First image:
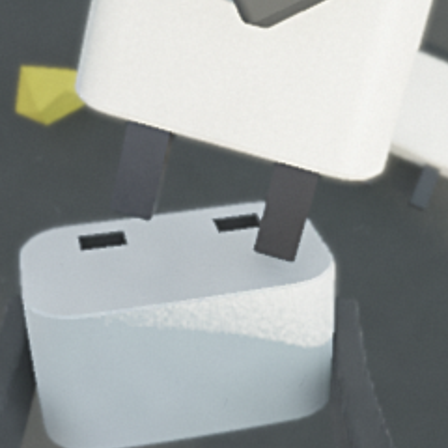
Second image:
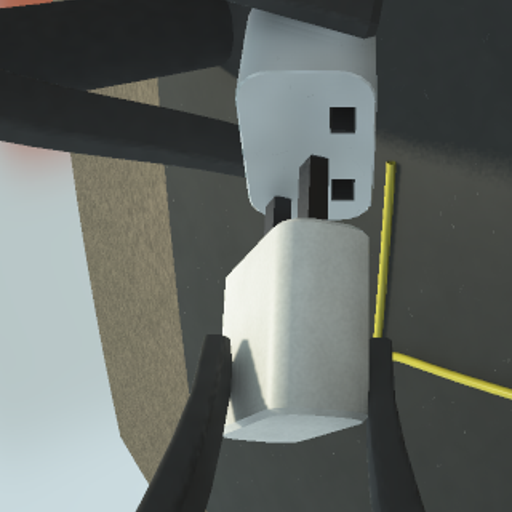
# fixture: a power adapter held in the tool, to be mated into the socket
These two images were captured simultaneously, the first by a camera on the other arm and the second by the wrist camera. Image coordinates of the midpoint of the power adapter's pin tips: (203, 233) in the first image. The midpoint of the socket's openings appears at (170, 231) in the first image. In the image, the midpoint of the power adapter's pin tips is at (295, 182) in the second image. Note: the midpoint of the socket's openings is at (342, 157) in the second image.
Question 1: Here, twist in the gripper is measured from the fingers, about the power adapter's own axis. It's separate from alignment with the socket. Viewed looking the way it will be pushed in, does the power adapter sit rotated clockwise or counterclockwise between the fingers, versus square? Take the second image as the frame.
clockwise
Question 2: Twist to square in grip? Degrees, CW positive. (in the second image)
-23°
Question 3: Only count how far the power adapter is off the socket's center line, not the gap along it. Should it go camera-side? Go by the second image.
Yes.
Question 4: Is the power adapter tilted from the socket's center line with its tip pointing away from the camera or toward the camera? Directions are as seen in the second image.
toward
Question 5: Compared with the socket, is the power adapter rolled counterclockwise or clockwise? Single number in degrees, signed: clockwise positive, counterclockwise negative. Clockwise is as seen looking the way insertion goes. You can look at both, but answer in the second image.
+23
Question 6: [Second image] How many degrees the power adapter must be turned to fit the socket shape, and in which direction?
23° counterclockwise
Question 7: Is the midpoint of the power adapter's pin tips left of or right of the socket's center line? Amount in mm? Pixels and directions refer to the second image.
left, 9.9 mm
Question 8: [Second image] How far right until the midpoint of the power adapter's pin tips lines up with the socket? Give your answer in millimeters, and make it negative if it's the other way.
+9.9
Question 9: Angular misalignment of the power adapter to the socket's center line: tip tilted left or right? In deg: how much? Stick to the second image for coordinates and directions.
left, 1°
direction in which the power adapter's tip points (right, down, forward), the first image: [-0.23, 0.93, 0.28]
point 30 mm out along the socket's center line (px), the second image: (340, 274)
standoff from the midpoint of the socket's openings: 4.3 mm
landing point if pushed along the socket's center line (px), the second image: (296, 167)
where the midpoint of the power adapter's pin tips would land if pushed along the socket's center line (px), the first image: (204, 258)
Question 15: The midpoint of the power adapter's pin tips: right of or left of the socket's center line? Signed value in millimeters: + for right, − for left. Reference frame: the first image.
+5.0
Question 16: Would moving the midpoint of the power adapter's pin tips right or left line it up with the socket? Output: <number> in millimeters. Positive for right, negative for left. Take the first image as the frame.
-5.0
